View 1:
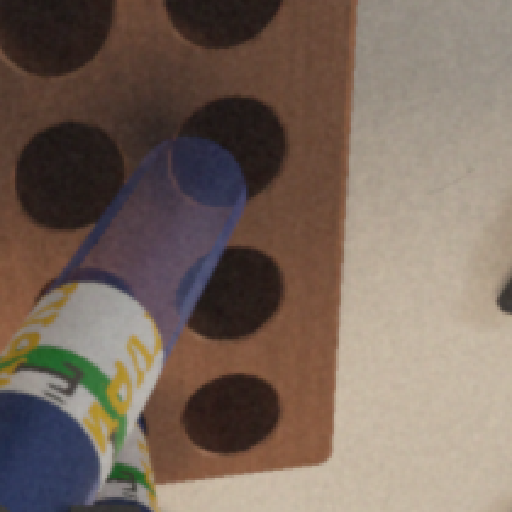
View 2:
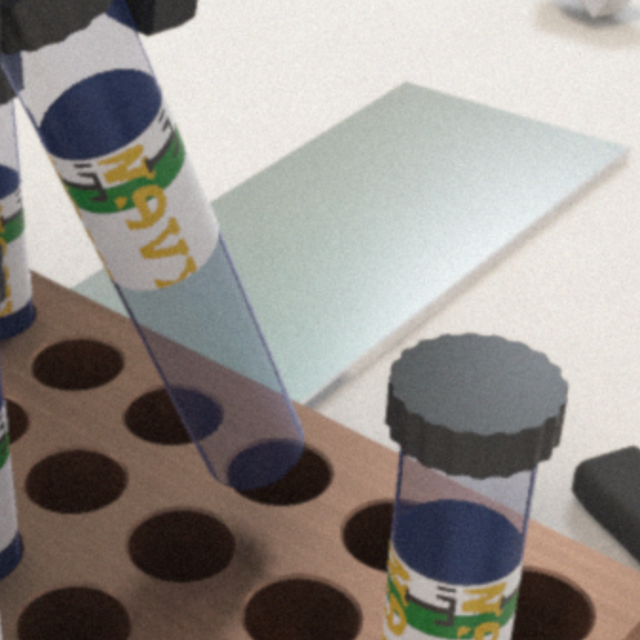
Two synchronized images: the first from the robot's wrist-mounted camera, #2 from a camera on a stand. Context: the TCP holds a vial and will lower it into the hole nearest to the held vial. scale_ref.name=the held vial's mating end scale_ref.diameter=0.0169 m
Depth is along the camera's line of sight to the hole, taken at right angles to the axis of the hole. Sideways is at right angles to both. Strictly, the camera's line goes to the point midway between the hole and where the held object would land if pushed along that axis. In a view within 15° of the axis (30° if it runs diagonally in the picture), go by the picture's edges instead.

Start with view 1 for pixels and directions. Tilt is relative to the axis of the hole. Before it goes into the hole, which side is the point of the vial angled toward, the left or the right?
It's angled toward the right.
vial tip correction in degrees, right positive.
-19
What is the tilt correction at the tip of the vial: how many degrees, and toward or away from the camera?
11° toward the camera
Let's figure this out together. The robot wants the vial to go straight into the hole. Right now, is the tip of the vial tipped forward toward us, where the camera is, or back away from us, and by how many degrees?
Back away from us, 11 degrees.
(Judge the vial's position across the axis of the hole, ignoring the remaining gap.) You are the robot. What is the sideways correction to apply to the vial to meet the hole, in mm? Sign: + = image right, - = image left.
+7.0 mm
